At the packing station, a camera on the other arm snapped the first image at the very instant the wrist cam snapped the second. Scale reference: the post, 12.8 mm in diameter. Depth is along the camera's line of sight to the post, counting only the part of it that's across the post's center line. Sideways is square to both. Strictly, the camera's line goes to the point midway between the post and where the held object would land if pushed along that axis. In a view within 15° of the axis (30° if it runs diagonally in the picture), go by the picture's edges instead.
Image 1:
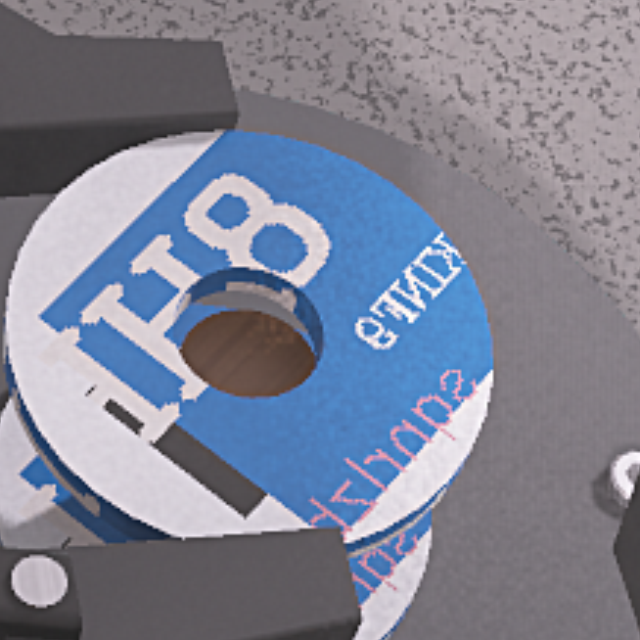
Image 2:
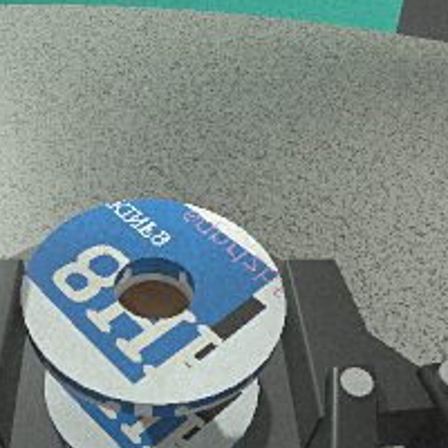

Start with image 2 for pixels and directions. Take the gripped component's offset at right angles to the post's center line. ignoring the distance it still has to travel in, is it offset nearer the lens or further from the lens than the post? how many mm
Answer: nearer the lens, 1 mm
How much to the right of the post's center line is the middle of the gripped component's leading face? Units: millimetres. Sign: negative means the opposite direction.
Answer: 0
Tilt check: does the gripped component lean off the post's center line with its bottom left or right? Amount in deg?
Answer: left, 2.5°
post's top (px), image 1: x=248, y=368
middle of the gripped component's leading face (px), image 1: x=241, y=354
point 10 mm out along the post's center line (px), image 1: x=267, y=309
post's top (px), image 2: x=153, y=307
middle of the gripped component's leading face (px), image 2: x=153, y=303
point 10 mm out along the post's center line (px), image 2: x=154, y=267
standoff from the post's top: 2 mm
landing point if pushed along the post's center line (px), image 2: x=153, y=312
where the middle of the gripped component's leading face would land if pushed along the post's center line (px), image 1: x=236, y=369
